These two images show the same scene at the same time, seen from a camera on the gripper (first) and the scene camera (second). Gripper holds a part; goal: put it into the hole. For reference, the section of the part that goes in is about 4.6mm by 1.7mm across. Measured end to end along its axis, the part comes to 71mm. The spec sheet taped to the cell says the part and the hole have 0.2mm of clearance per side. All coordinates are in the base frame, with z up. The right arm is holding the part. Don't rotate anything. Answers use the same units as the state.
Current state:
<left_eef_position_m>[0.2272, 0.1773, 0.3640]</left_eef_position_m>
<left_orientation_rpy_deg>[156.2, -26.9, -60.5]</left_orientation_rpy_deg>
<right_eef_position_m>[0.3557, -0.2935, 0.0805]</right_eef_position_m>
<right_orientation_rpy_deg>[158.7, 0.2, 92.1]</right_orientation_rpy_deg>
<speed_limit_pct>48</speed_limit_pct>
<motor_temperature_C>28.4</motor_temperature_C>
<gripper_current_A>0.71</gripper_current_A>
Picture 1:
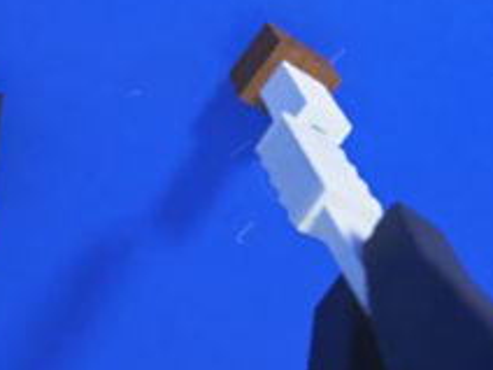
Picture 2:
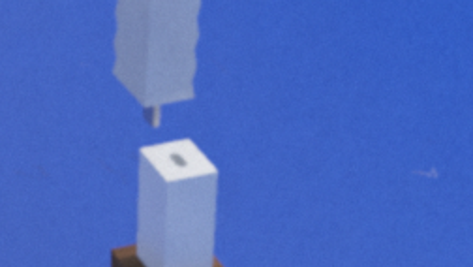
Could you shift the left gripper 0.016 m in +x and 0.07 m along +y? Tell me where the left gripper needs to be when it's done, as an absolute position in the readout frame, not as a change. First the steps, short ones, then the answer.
Now at [0.2272, 0.1773, 0.3640]
Move by [0.0160, 0.0700, 0.0000]
x: 0.2272 + 0.0160 = 0.2432
y: 0.1773 + 0.0700 = 0.2473
z: 0.3640 + 0.0000 = 0.3640
Answer: [0.2432, 0.2473, 0.3640]
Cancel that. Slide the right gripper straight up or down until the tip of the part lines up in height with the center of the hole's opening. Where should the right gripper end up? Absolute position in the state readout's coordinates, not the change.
[0.3557, -0.2935, 0.0772]
